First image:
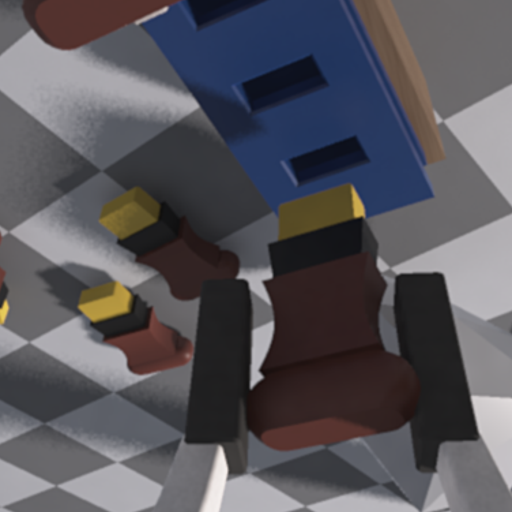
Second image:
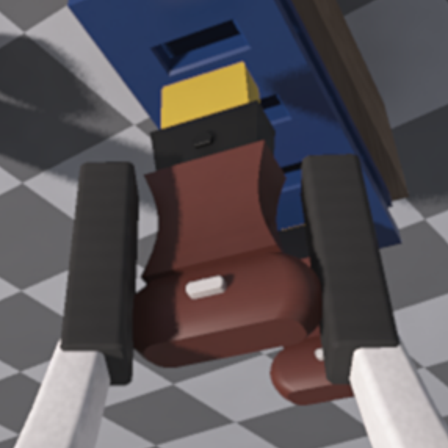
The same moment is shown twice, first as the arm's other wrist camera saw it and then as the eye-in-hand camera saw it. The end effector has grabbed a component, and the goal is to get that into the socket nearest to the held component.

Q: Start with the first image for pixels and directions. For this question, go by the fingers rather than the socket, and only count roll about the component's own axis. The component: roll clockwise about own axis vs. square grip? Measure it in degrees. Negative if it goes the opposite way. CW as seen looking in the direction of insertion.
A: -20.8

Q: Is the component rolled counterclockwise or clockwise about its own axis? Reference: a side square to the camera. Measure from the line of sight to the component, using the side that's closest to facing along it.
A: counterclockwise

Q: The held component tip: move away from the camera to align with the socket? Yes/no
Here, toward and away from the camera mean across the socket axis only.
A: no

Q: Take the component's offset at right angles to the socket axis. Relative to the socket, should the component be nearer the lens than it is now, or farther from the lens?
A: Nearer

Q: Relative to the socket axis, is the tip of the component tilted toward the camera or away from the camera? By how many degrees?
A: toward, 0.1 deg

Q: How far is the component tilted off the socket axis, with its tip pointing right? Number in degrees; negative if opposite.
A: 0.3

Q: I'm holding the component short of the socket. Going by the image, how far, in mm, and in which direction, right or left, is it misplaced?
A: 1.5 mm, left

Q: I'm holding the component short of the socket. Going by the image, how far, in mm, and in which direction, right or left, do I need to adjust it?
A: 1.5 mm, right
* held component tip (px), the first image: [320, 204]
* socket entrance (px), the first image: [325, 161]
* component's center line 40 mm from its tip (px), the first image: [329, 385]
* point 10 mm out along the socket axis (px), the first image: [327, 195]
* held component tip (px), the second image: [209, 86]
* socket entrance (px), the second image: [200, 48]
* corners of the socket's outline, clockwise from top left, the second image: [153, 48], [232, 21], [247, 47], [170, 73]
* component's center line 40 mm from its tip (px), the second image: [220, 292]
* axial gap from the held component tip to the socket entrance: 11.2 mm
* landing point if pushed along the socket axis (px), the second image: [207, 43]
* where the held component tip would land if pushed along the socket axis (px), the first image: [318, 166]

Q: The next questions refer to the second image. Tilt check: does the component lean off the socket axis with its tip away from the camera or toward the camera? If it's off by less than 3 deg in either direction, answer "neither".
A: neither

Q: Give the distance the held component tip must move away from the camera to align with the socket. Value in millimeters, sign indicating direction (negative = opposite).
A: 1.3

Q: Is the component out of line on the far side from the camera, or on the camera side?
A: On the camera side, 1.3 mm.
